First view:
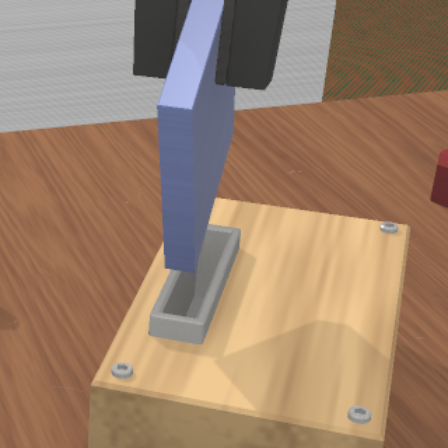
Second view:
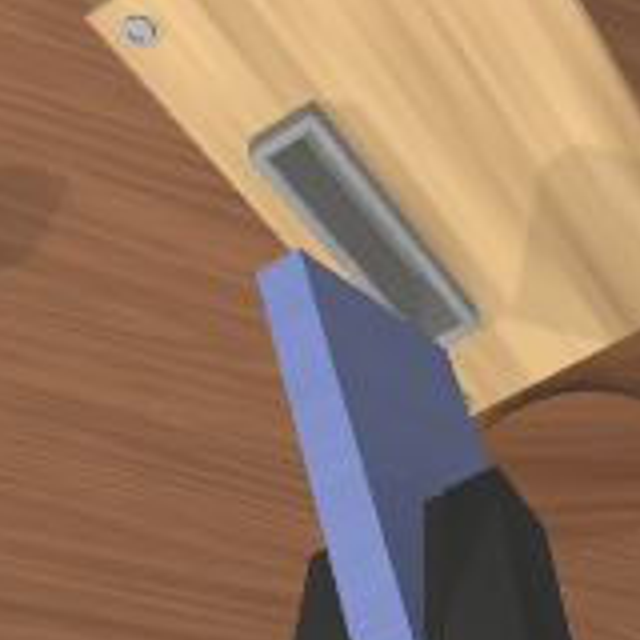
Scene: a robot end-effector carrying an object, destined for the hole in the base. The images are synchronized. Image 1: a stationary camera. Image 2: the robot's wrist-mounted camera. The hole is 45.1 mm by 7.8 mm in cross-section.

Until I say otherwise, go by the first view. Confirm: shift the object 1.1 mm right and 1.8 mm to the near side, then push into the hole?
No. Tilt the object's tail end 3.6° right and 24.7° to the far side, pivoting on its leading end. Then make that move, and guide it straight in.
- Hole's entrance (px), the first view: (198, 268)
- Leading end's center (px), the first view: (200, 197)
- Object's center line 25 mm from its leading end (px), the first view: (200, 123)
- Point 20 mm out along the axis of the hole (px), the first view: (205, 193)
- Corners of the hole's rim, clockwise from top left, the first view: (200, 226), (231, 230), (195, 316), (161, 311)
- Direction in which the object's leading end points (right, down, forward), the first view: [0.13, 0.56, 0.82]
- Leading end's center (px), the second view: (361, 314)
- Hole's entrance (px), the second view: (371, 249)
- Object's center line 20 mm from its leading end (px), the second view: (400, 435)
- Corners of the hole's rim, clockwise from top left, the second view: (267, 161), (309, 134), (463, 326), (425, 347)
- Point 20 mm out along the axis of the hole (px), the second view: (376, 325)
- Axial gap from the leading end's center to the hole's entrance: 17.9 mm
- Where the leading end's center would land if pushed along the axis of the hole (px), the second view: (359, 246)
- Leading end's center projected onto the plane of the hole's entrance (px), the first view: (194, 264)
